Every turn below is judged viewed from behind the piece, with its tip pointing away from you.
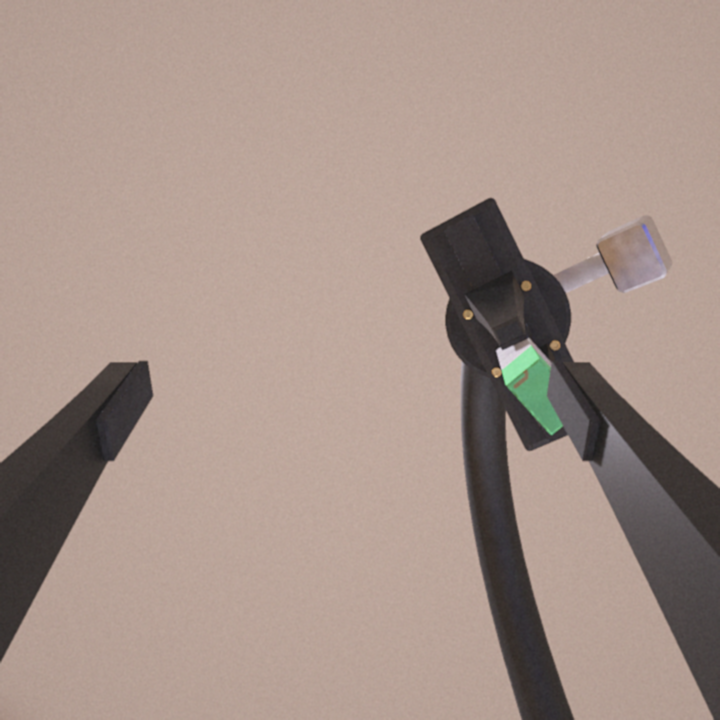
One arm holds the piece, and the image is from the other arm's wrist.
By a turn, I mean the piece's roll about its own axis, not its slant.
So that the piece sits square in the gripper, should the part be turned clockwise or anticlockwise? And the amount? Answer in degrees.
15 deg anticlockwise
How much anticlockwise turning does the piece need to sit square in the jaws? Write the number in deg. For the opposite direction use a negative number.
15
